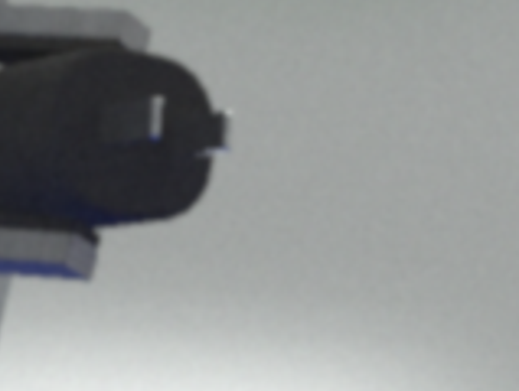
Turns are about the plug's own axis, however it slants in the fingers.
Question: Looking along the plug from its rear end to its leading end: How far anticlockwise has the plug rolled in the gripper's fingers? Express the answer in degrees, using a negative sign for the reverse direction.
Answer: -11

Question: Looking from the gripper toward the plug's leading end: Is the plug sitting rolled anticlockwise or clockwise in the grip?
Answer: clockwise

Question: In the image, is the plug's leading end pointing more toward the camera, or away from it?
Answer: toward

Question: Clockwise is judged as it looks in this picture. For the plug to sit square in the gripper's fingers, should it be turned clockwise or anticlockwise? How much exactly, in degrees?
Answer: 11° clockwise

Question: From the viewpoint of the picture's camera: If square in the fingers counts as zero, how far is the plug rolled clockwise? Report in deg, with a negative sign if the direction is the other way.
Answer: -11
